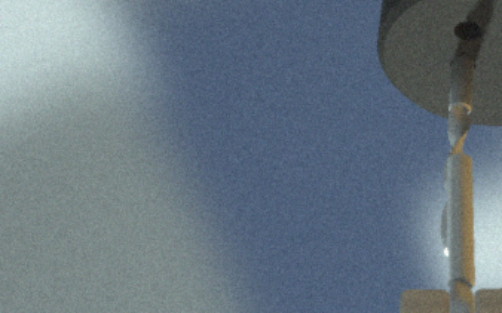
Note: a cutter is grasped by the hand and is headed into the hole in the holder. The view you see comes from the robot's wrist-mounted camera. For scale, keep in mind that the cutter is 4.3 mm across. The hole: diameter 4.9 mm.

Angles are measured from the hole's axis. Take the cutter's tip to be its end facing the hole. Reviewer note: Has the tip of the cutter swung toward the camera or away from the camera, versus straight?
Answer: The tip has swung 3° away from the camera.
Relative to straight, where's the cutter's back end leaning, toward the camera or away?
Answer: It's leaning toward the camera.
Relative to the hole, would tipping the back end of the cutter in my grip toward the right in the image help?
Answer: No
